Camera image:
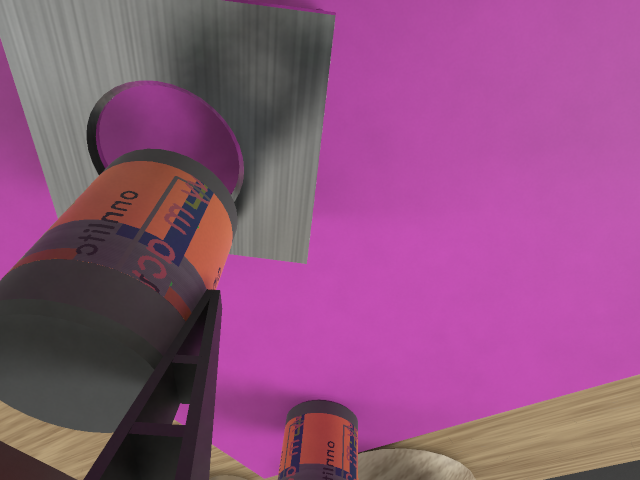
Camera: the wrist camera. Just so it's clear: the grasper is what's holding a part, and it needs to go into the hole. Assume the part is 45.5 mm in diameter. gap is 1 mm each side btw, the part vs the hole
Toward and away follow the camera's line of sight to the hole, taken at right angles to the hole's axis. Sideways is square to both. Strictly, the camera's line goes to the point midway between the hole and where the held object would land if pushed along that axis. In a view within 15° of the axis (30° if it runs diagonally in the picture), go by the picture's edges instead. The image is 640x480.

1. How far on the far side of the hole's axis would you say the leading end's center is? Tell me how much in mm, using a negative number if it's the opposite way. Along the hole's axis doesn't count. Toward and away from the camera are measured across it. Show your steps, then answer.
Leading end at (171, 208), hole at (166, 160)
Gap along the axis ≈ 7.3 mm
Pushed straight in, it lands at (178, 197)
Its miss has a component of 24.1 px away from the camera
Scale that way ≈ 2.38 px/mm
Offset = 24.1 / 2.38 = 10.1 mm
=> 10.1

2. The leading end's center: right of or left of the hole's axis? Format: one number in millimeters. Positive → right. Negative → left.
10.0

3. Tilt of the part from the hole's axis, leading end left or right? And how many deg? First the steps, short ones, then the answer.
Leading end at (171, 208)
50 mm back along its center line: (103, 321)
If it were straight, that would be at (99, 320)
The difference has a component of 4.1 px right
At about 4.35 px/mm, that's 4.1 / 4.35 = 0.9 mm
Its tail end leans asin(0.9 / 50) = 1° that way, so its leading end points left
=> Left, 1°

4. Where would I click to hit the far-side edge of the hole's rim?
(135, 205)

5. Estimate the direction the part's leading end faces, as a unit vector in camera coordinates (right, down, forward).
[0.05, -0.61, 0.79]
